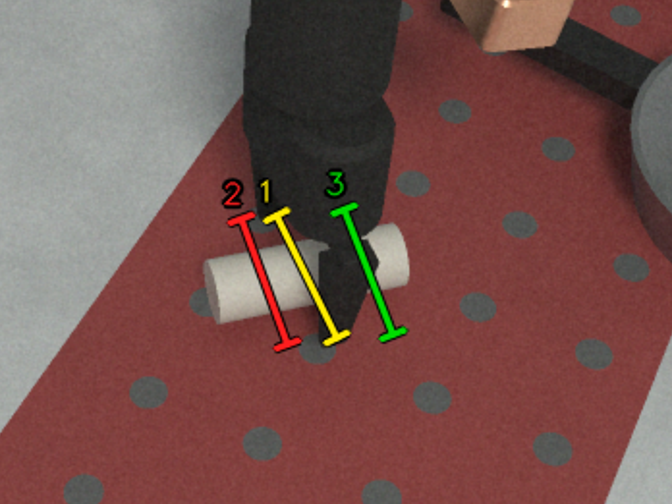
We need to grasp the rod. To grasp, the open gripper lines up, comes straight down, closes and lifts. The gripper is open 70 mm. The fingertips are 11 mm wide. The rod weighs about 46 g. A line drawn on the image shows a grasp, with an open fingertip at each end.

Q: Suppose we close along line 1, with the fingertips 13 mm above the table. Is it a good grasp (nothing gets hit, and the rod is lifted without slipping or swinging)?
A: Yes.
